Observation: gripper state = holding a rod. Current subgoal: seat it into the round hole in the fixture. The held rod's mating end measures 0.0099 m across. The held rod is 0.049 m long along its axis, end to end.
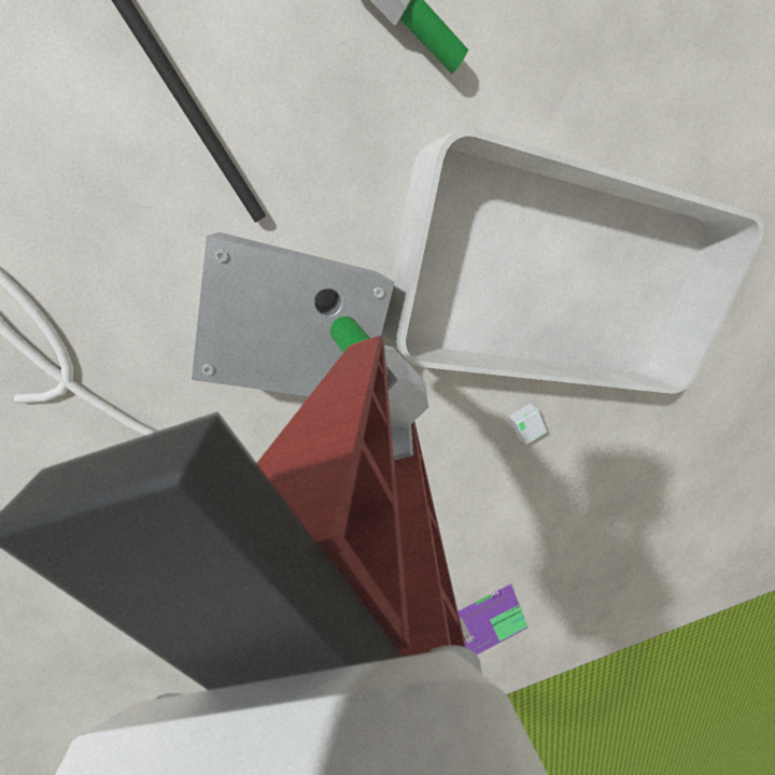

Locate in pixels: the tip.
(344, 329)
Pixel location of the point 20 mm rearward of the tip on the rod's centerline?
(363, 355)
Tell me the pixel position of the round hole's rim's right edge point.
(341, 301)
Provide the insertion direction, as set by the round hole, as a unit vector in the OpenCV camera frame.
[-0.24, -0.38, 0.89]
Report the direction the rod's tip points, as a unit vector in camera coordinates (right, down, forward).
[-0.37, -0.49, 0.79]
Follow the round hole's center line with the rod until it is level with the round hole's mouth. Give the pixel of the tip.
(334, 312)
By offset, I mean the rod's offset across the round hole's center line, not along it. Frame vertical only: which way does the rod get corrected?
Toward the top
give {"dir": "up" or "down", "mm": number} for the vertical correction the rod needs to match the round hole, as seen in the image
{"dir": "up", "mm": 3.9}
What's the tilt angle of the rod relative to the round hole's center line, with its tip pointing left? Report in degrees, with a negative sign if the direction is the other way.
8.2
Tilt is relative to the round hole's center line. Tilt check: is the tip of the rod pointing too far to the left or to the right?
left
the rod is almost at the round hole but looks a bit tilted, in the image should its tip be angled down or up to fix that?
its tip should be angled down.
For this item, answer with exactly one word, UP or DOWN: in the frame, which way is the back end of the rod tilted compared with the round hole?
DOWN
